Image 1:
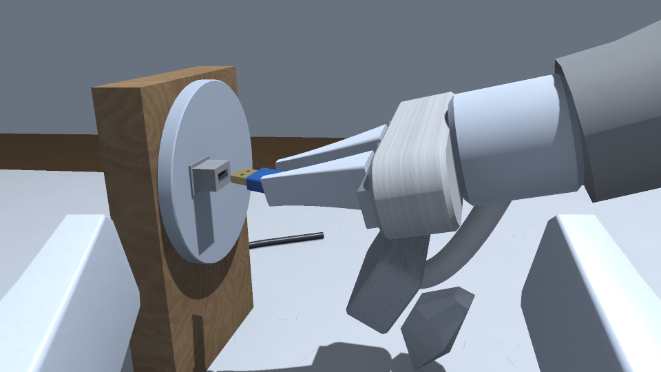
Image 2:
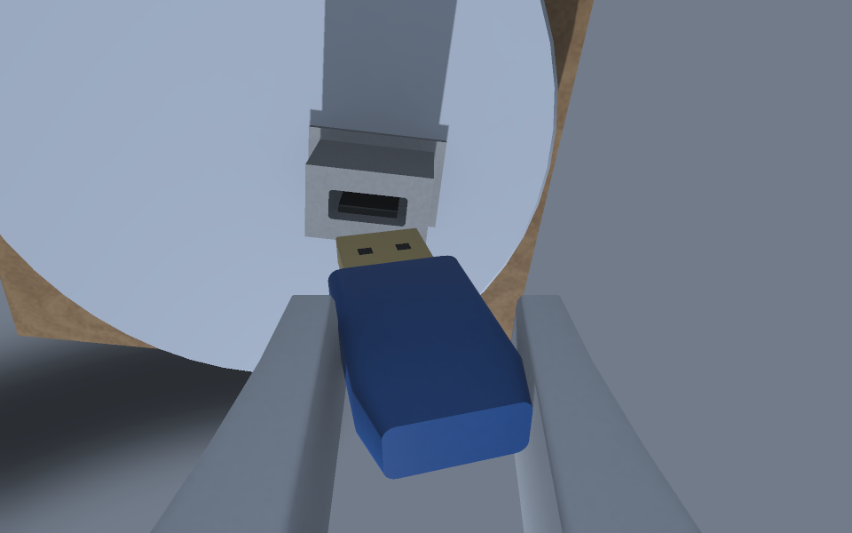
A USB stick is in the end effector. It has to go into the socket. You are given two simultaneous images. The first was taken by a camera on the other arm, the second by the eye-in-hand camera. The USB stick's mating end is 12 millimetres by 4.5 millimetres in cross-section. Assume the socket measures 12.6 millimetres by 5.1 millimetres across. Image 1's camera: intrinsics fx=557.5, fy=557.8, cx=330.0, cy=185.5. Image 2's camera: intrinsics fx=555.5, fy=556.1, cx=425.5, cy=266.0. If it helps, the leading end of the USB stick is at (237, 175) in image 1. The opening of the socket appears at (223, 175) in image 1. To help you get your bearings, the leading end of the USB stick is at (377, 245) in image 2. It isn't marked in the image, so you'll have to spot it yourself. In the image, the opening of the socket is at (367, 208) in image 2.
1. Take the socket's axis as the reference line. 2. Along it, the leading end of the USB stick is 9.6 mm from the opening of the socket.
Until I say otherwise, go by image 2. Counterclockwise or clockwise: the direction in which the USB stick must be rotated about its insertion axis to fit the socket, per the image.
clockwise
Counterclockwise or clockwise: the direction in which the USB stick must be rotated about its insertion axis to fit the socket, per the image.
clockwise
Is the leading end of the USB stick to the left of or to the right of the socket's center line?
right
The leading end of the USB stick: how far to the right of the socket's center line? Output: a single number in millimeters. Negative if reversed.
3
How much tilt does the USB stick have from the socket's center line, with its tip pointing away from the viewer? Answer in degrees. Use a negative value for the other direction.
4.5
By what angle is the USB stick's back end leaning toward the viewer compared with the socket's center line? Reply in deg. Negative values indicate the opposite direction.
4.5
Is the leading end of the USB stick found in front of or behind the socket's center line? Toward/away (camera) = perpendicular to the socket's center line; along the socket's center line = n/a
behind
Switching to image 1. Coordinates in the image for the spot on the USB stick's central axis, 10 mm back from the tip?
(252, 177)
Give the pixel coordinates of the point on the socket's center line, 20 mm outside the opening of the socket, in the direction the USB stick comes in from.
(257, 177)
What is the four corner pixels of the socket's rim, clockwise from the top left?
(217, 174), (227, 168), (228, 176), (218, 183)
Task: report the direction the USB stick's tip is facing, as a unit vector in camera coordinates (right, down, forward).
[-0.88, -0.16, 0.46]
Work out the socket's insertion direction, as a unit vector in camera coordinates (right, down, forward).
[-0.97, -0.04, 0.23]
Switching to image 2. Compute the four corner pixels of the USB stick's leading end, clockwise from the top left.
(335, 236), (416, 227), (417, 254), (337, 263)
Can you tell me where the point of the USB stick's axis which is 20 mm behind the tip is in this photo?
(408, 320)
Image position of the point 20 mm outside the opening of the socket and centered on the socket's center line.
(352, 271)
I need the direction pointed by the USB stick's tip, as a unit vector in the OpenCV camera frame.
[-0.26, -0.47, 0.85]
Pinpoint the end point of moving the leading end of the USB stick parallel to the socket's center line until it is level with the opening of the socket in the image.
(382, 218)
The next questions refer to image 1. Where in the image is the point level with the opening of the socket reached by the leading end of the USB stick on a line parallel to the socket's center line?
(221, 174)
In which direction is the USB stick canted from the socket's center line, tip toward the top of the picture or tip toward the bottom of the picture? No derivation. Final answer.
up
